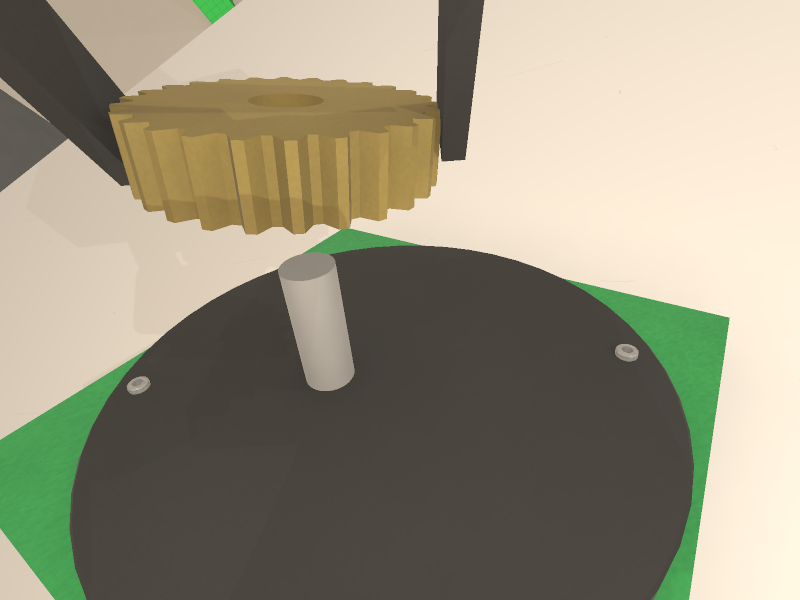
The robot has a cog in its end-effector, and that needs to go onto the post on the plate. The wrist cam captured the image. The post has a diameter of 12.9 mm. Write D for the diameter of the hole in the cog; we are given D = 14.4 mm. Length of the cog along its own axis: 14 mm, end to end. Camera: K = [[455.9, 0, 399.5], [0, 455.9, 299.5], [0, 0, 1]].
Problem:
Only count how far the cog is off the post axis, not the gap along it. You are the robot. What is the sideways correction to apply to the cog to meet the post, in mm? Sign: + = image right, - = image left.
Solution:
-1 mm

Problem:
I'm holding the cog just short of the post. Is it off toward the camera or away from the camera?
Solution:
It's off away from the camera.

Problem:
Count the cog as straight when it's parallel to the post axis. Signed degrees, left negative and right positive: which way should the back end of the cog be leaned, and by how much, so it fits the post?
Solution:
-6°
